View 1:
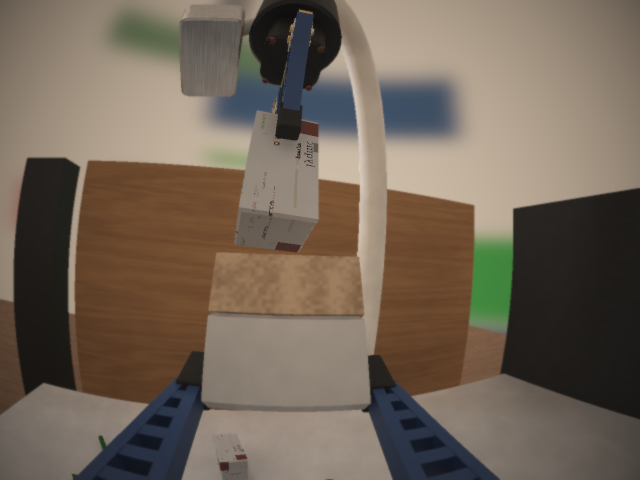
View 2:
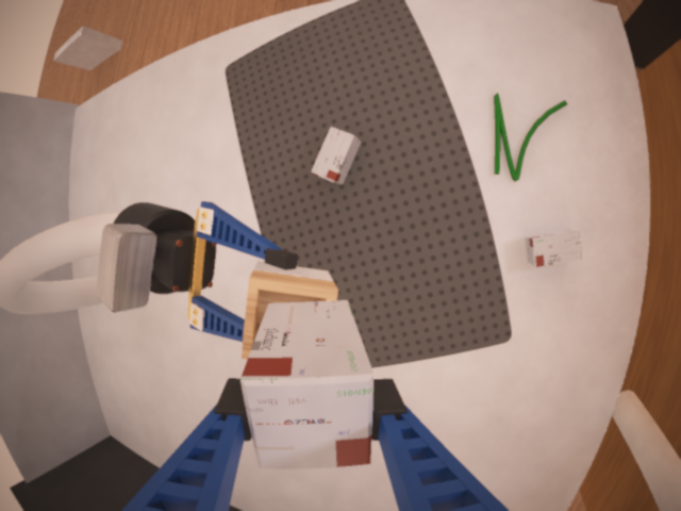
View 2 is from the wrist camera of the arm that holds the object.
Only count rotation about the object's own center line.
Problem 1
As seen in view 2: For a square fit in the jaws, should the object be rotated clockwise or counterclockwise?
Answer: Clockwise

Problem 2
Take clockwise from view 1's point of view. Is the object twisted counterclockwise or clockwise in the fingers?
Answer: Clockwise

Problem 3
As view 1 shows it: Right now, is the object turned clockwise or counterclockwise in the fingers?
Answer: Clockwise
